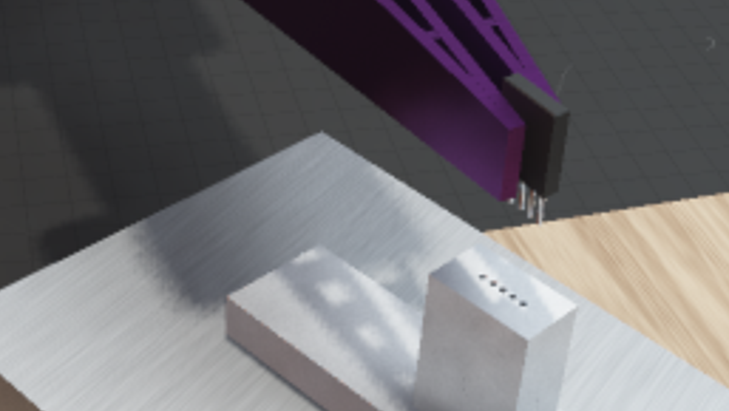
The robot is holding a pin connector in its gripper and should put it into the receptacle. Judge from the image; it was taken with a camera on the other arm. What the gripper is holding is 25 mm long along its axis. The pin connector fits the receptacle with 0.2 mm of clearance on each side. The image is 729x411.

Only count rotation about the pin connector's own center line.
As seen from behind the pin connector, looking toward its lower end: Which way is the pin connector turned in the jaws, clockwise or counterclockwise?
counterclockwise
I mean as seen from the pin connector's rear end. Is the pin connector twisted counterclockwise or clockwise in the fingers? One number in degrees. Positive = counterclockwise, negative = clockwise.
+10
